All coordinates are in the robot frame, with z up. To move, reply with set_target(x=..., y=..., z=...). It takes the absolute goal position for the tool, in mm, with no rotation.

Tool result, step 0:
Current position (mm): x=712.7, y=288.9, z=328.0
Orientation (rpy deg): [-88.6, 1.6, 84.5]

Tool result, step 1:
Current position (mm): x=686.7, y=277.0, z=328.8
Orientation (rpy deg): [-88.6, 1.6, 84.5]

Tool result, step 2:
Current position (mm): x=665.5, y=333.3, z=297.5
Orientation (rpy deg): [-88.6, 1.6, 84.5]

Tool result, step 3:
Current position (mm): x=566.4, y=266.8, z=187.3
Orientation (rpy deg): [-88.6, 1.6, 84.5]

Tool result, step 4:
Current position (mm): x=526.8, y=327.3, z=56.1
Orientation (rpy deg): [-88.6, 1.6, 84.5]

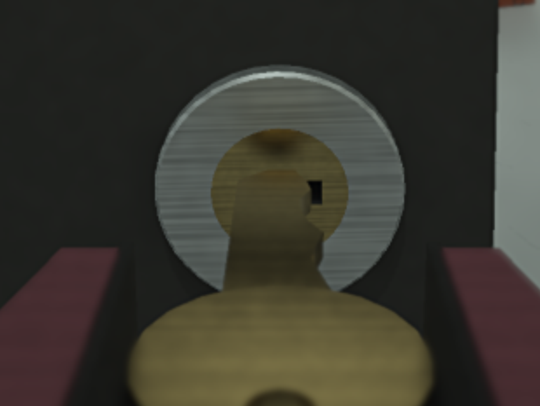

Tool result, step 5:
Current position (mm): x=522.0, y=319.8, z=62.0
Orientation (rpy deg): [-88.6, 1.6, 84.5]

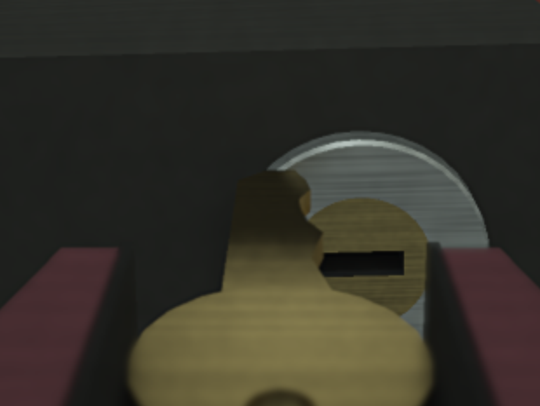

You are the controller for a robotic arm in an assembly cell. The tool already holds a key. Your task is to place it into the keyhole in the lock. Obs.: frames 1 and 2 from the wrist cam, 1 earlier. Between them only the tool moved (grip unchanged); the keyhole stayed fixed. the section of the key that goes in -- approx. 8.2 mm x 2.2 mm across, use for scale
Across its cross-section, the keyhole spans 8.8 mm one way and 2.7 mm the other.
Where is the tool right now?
x=522.0, y=319.8, z=62.0
